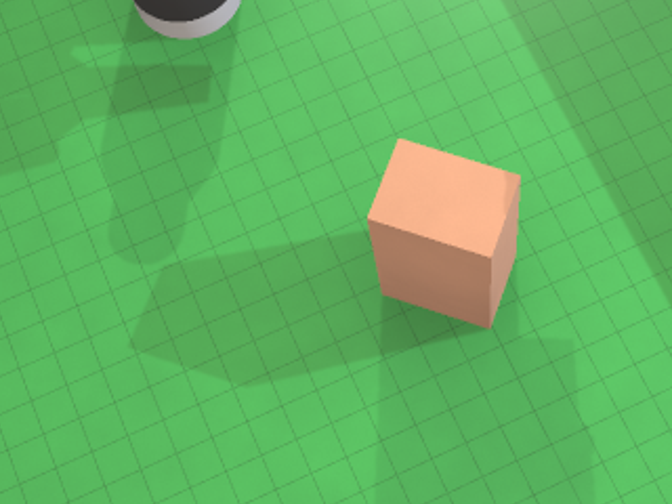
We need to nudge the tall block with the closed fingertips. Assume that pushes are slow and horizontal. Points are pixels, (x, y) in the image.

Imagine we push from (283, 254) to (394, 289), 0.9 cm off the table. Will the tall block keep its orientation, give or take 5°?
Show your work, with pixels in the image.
In the image, it goes mostly right.
The center of mass is at (446, 238). Projected to the push's height, it's at (448, 268).
The push's line passes below the center of mass.
Pushing right, below the center of mass, turns it counterclockwise.
Answer: No
